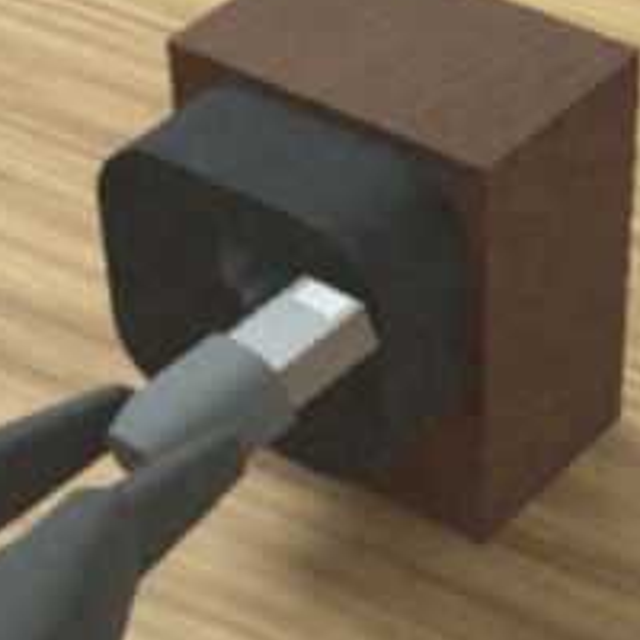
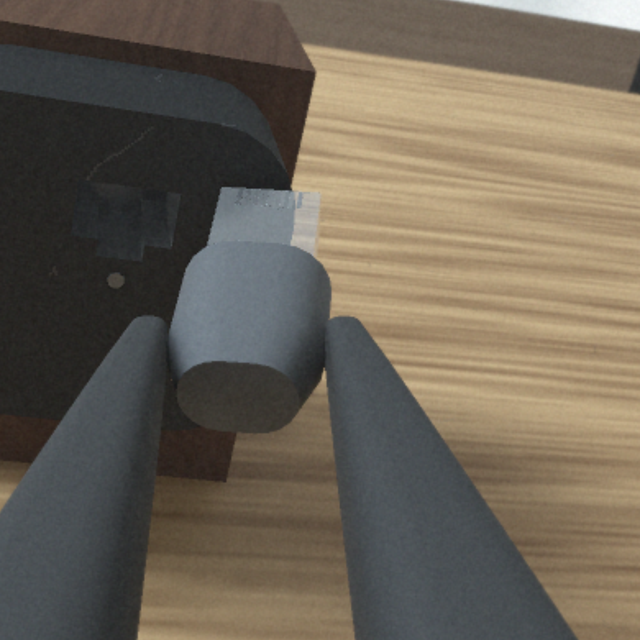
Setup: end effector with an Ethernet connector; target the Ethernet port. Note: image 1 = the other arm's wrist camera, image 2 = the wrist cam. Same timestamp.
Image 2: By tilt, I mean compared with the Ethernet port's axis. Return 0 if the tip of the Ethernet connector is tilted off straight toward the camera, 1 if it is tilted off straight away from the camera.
0

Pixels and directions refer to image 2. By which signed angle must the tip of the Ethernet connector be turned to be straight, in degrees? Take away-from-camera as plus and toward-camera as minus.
+7°

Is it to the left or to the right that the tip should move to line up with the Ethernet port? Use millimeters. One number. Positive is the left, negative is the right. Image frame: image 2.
+17

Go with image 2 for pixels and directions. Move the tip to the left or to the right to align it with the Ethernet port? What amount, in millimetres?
17 mm left

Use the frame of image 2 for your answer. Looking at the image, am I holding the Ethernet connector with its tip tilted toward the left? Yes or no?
No

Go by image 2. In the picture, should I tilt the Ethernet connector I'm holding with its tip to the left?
Yes

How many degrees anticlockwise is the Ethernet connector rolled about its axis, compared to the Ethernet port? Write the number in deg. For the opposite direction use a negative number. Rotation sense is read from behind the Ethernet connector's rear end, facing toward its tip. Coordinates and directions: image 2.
+11

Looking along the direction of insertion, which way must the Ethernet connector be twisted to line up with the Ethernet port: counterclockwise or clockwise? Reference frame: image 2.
clockwise

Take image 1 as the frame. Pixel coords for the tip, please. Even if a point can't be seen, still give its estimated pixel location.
(342, 309)

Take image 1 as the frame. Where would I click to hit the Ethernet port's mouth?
(256, 277)

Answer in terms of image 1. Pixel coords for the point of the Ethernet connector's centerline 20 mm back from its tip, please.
(224, 400)

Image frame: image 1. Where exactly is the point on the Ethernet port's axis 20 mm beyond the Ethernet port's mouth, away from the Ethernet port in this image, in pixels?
(155, 353)

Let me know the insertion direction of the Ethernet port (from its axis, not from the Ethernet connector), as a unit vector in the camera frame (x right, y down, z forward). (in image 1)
[0.56, -0.56, 0.61]

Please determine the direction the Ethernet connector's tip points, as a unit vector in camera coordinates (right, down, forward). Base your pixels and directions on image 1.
[0.70, -0.61, 0.38]

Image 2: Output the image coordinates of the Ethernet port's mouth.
(125, 214)

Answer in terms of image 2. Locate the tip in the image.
(271, 213)

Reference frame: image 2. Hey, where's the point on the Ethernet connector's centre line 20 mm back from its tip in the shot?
(253, 312)

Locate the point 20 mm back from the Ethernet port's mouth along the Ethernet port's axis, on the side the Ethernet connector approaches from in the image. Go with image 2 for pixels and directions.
(129, 288)

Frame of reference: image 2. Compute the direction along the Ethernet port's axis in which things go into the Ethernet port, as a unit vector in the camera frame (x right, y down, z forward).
[-0.11, -0.50, 0.86]

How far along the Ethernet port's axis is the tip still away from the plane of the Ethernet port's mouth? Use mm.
3 mm

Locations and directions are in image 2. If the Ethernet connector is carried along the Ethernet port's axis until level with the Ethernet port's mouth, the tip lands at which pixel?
(268, 204)

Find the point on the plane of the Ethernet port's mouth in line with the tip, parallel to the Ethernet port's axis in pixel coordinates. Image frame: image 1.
(356, 299)

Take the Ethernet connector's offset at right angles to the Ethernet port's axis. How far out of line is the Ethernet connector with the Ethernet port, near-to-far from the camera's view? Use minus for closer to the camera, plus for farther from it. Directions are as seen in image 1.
-14 mm
